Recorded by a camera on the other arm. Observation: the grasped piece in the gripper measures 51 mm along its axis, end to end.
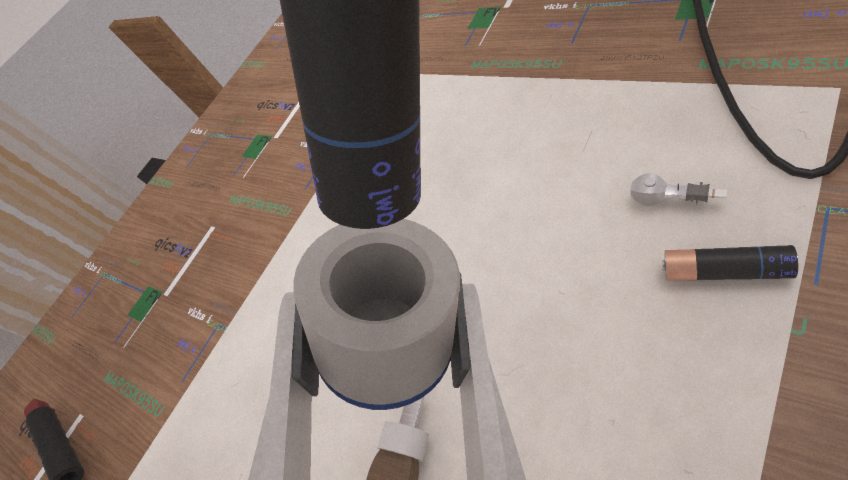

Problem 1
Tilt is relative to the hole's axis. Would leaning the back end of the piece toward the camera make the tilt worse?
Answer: No
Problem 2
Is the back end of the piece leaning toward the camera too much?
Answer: No
